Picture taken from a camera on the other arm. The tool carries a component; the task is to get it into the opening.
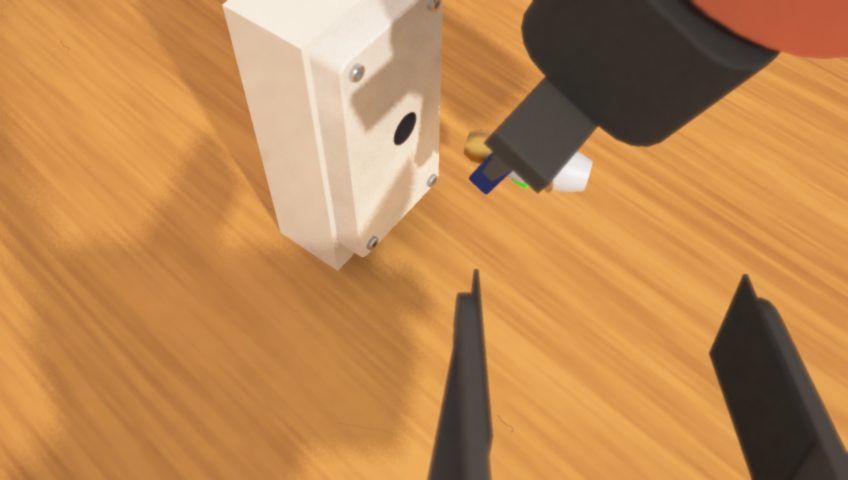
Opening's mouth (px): (405, 128)
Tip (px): (467, 142)
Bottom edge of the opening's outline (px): (396, 144)
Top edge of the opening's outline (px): (413, 113)
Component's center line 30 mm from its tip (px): (563, 169)
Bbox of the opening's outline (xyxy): [394, 113, 415, 144]
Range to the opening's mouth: 26.3 cm
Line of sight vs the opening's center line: 65 degrees
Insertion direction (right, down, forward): [-0.80, -0.50, 0.33]
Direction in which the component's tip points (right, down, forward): [-0.95, -0.28, 0.14]

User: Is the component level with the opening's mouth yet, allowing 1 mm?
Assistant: No
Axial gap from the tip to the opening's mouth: 23 mm
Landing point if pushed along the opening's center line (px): (406, 108)
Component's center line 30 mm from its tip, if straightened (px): (551, 190)

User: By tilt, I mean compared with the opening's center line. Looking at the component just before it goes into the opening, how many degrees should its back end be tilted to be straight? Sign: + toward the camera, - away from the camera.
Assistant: +13°

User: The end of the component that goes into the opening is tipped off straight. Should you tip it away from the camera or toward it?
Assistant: away

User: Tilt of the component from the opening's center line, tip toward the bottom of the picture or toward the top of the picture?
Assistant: Down

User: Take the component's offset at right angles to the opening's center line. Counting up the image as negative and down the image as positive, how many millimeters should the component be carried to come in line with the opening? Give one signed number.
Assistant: +6 mm

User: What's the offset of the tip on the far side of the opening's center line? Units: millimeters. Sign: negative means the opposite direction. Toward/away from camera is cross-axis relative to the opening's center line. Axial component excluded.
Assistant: -7

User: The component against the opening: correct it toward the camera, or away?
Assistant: away
